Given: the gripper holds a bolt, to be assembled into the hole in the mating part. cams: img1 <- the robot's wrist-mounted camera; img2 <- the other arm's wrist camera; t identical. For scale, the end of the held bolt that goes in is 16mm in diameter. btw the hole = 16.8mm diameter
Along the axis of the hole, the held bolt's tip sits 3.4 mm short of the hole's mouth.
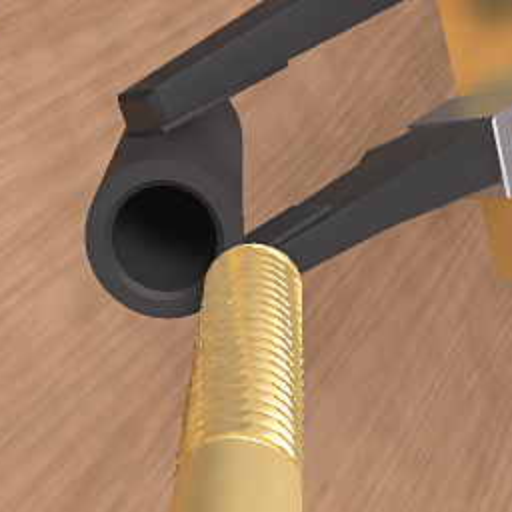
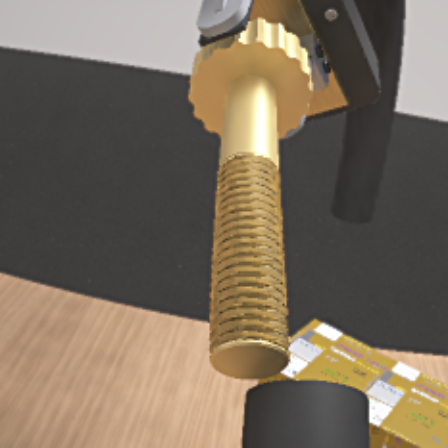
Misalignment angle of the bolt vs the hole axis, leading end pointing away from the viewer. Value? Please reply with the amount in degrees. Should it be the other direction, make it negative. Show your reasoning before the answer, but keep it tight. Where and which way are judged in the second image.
Leading end at x=249, y=363
50 mm back along its center line: x=248, y=183
If it were straight, that would be at x=270, y=169
The difference has a component of 13.5 px away from the viewer
At about 2.69 px/mm, that's 13.5 / 2.69 = 5.0 mm
Its rear end leans asin(5.0 / 50) = 6° that way, so its leading end points toward the viewer
=> -6
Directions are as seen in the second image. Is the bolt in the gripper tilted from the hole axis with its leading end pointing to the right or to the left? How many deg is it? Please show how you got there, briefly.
Leading end at x=249, y=363
50 mm back along its center line: x=248, y=183
If it were straight, that would be at x=270, y=169
The difference has a component of 21.7 px to the left
At about 4.02 px/mm, that's 21.7 / 4.02 = 5.4 mm
Its rear end leans asin(5.4 / 50) = 6° that way, so its leading end points to the right
=> Right, 6°
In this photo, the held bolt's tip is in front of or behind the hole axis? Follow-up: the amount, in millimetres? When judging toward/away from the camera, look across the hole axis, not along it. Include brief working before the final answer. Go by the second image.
The second image: leading end at x=249, y=363, hole at x=307, y=400
The first image: leading end at x=253, y=288, hole at x=164, y=242
Let g be the gap along the axis, d the offset away from the second image's camera, and s the offset to the right in the second image
s ≈ -11.6 mm
In the second image it looks 6.6 mm out along the axis: 0.95 g - 0.31 d - 0.02 s = 6.6
In the first image it looks 15.2 mm across the axis (right is positive): -0.78 d - 0.63 s = 15.2
Solving: g = 3.4 mm, d = -10.1 mm
=> In front, 10.1 mm
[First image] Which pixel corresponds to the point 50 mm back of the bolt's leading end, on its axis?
x=238, y=475
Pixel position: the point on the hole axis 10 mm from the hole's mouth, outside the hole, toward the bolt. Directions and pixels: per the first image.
x=160, y=261
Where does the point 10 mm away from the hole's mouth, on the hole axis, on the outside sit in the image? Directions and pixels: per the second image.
x=308, y=356
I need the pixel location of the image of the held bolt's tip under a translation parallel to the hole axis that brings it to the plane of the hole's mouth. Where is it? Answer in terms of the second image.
x=248, y=379
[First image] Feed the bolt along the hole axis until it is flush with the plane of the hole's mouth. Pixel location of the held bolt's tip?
x=253, y=281
